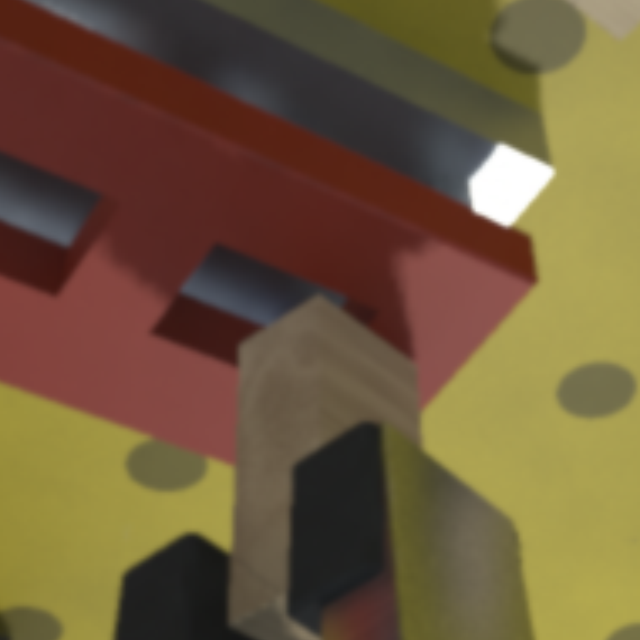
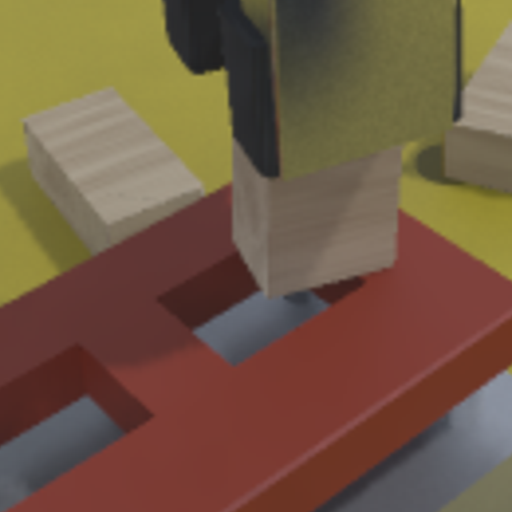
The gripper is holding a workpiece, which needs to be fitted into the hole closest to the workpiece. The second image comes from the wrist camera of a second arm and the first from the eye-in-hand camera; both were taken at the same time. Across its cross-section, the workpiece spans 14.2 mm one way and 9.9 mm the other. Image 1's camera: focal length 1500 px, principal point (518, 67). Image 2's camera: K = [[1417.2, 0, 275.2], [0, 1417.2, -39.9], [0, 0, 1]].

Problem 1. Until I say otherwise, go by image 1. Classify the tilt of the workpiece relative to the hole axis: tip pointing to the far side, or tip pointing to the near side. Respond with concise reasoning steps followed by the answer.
Tip at (329, 353)
10 mm back along its center line: (331, 438)
If it were straight, that would be at (329, 434)
The difference has a component of 5.2 px to the far side
At about 7.51 px/mm, that's 5.2 / 7.51 = 0.7 mm
Its tail end leans asin(0.7 / 10) = 4° that way, so its tip points to the near side
Final answer: Near side

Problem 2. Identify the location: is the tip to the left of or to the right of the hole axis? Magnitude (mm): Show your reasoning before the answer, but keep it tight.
Tip at (329, 353), hole at (264, 322)
Gap along the axis ≈ 0.8 mm
Pushed straight in, it lands at (329, 348)
Its miss has a component of 66.1 px right
Scale that way ≈ 10.57 px/mm
Offset = 66.1 / 10.57 = 6.3 mm
Final answer: Right, 6.3 mm

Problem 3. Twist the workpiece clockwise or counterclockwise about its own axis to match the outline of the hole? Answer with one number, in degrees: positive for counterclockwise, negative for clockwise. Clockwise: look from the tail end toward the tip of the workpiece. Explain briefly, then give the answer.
Across its tip, its midline runs from (291, 377) to (369, 329)
Matched to the hole, that would run from (303, 383) to (357, 323)
So it's rolled about 17° clockwise
Final answer: 17

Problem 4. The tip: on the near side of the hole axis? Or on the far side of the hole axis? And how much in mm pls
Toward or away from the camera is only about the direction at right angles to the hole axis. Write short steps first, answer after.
Image 1: tip at (329, 353), hole at (264, 322)
Image 2: tip at (312, 253), hole at (260, 290)
Let g be the gap along the axis, d the offset away from image 1's camera, and s the offset to the right in image 1
s ≈ 6.2 mm
In image 1 it looks 2.8 mm out along the axis: 0.7 g + 0.71 d - 0.02 s = 2.8
In image 2 it looks 3.3 mm out along the axis: 0.75 g - 0.28 d + 0.59 s = 3.3
Solving: g = 0.8 mm, d = 3.4 mm
Final answer: Far side, 3.4 mm

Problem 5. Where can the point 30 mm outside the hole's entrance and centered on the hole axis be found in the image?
(248, 594)

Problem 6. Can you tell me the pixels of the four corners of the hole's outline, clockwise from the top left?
(216, 241), (380, 311), (309, 395), (148, 333)

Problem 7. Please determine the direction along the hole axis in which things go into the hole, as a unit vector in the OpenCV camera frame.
[-0.10, -0.57, 0.81]

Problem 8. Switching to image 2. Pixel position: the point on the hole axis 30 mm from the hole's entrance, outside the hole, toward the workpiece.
(240, 40)

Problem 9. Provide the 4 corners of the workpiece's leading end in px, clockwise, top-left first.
(232, 240), (353, 210), (394, 266), (267, 300)

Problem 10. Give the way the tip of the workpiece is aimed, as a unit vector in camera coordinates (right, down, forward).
[-0.02, 0.88, 0.48]

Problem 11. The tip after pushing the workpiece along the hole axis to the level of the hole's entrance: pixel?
(312, 259)

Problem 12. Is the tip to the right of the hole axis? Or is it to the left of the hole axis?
Right

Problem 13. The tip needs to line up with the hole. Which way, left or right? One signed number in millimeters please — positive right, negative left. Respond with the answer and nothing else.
-5.6
